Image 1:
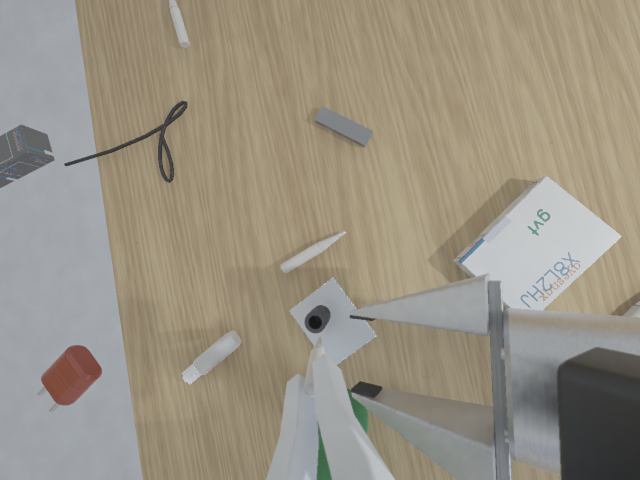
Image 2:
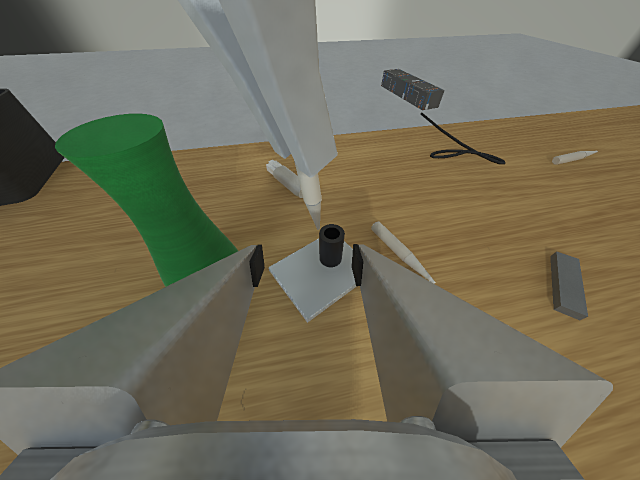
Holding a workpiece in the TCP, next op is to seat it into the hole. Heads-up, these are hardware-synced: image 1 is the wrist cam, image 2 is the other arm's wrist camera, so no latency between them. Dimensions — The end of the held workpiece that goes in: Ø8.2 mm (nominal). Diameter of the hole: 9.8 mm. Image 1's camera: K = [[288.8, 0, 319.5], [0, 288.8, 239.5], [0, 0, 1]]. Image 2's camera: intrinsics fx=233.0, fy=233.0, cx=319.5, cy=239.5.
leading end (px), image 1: (320, 338)
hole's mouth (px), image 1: (315, 322)
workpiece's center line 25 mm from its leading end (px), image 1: (317, 355)
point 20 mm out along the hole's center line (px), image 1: (309, 329)
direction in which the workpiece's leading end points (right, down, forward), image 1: [0.06, -0.06, 1.00]
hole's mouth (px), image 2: (331, 233)
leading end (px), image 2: (318, 228)
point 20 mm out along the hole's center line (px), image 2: (333, 208)
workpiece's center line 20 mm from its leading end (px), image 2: (313, 204)
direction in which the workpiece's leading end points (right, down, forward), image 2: [0.11, 0.56, 0.82]
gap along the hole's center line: 9.3 mm
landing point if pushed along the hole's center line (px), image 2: (318, 239)
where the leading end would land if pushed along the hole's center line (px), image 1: (322, 334)

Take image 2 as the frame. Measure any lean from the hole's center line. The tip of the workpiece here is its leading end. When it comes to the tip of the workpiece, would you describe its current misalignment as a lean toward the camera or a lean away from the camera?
Away

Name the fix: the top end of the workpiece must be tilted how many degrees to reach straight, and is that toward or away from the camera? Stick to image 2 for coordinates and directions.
6 degrees away from the camera

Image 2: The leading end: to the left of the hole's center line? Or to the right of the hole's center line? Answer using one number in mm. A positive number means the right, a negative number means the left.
-8.0

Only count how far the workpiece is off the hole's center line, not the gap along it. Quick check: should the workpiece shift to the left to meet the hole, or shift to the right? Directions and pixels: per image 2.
It should shift to the right.

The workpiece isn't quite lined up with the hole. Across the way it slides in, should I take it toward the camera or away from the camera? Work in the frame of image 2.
away

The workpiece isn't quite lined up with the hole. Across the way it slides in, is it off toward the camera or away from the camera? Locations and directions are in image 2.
toward
